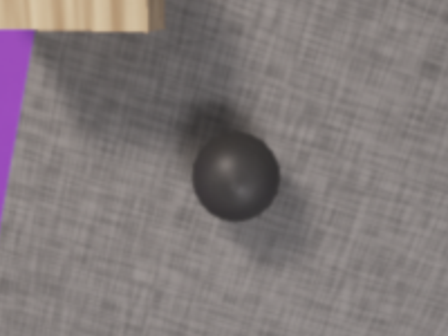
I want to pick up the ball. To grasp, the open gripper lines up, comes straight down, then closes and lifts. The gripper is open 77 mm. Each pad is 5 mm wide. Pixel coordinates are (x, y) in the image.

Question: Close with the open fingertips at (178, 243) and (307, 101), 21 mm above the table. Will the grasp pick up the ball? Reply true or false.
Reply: true
